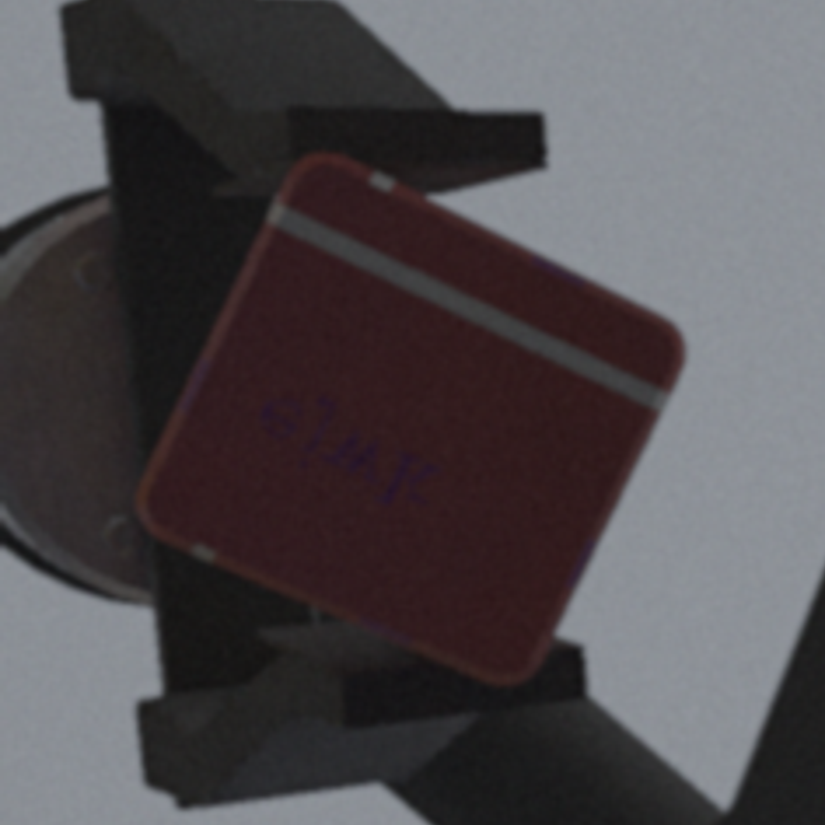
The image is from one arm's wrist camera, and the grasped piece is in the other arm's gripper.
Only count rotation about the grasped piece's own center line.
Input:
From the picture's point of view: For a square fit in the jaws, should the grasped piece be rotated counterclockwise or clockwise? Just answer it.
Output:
counterclockwise
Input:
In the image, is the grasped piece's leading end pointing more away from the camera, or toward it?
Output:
toward
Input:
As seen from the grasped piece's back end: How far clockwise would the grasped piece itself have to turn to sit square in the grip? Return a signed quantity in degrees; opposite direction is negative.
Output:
29
